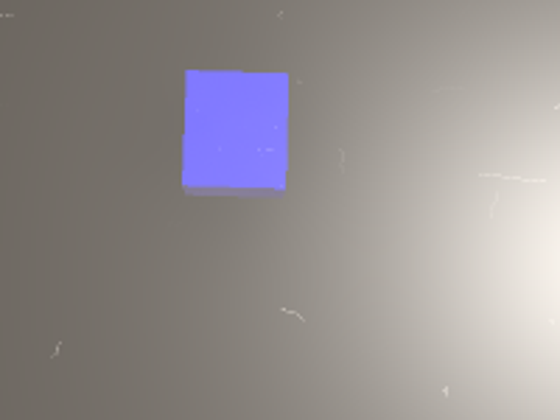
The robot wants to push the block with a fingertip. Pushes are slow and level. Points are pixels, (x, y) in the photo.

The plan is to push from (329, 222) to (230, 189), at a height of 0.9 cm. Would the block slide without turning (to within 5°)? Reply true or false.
false
